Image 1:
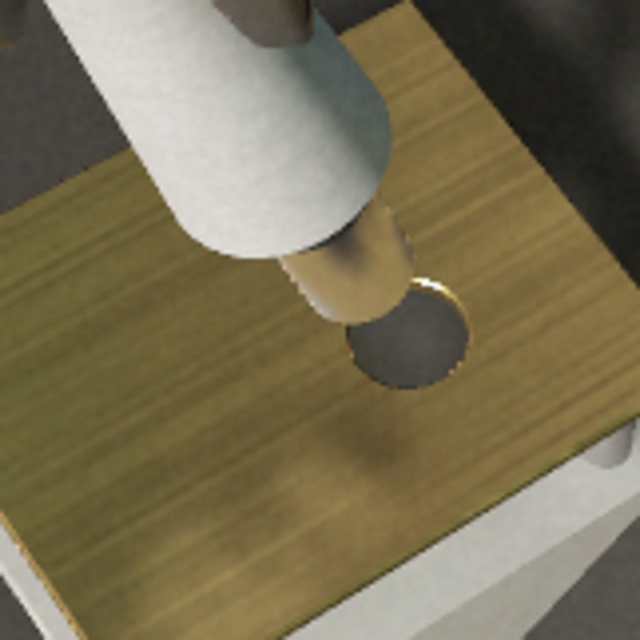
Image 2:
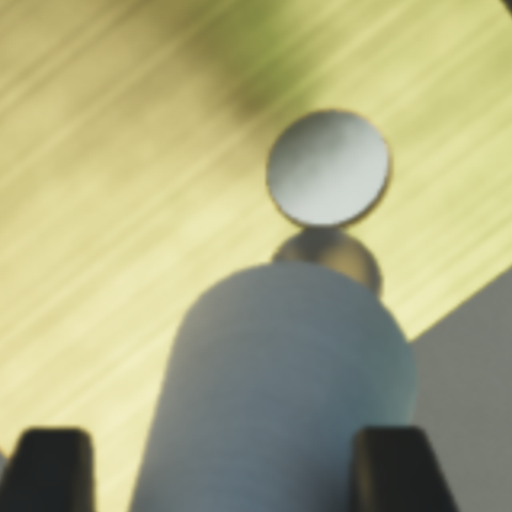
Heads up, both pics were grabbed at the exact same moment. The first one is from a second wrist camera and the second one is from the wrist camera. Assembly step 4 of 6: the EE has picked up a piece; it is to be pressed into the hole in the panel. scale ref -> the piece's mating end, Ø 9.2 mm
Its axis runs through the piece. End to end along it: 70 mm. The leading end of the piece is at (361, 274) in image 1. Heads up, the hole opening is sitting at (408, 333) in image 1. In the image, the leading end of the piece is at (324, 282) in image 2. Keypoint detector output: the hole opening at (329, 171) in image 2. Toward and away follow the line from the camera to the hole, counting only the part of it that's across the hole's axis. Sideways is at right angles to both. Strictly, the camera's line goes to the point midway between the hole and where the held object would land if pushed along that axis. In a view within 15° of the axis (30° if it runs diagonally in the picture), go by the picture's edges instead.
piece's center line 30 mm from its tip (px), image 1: (219, 69)
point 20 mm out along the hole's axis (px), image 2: (378, 256)
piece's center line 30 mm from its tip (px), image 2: (267, 449)
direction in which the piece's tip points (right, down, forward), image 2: [0.16, -0.46, 0.87]
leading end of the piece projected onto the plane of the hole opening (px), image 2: (289, 212)
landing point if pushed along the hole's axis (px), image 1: (366, 366)
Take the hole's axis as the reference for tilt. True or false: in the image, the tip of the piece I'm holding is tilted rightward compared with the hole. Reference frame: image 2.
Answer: True
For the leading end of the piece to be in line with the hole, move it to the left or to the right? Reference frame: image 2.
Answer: right
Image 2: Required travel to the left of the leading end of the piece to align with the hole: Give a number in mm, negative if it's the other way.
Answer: -4.5
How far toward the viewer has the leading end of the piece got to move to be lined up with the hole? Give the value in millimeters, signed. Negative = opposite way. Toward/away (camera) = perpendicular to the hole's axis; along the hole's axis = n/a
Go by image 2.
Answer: 1.4
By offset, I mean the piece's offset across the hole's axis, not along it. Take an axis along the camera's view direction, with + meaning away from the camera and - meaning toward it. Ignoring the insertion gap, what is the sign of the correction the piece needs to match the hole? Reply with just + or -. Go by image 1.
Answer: +
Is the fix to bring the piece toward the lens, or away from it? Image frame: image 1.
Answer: Away from the lens, 3.0 mm.
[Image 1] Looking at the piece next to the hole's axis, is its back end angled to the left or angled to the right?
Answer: left
